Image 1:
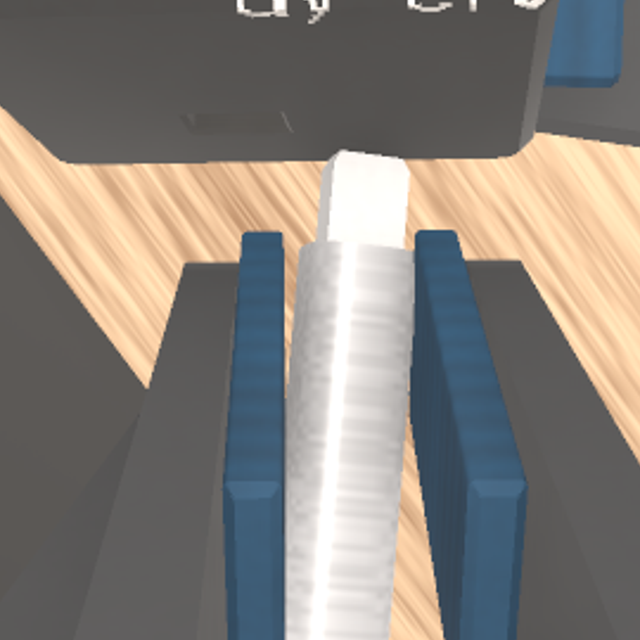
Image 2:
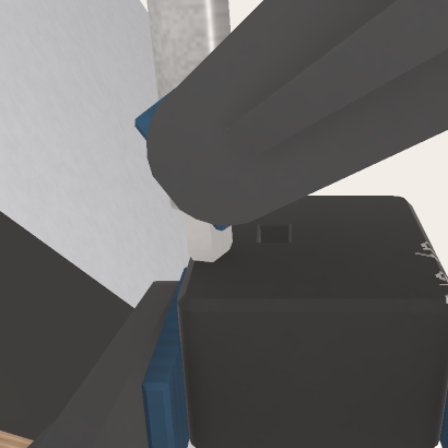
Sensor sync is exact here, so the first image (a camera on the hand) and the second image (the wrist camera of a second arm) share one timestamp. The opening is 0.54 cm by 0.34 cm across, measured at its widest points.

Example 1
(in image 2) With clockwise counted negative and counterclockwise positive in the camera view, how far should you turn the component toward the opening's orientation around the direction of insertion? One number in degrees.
+21°
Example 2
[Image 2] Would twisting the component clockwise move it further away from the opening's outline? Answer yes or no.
Yes
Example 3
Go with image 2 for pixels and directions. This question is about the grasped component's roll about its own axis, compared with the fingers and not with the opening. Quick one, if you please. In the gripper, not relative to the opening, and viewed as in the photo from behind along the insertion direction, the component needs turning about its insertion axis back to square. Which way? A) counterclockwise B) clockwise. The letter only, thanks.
A
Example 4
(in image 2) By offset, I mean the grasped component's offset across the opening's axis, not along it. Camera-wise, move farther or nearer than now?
Farther
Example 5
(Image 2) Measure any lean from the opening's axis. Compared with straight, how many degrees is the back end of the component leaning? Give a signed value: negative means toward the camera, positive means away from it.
+4°
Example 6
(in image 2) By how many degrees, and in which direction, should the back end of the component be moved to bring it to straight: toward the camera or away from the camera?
4°, toward the camera
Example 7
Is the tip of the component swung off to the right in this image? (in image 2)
Yes.
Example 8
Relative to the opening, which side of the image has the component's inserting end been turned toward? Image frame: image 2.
Right
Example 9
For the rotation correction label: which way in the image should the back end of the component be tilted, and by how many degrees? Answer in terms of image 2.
Right, 2°
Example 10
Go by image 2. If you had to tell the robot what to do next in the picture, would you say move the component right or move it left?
I'd say move it right.
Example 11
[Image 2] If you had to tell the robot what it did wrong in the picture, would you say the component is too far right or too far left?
I'd say it's too far left.
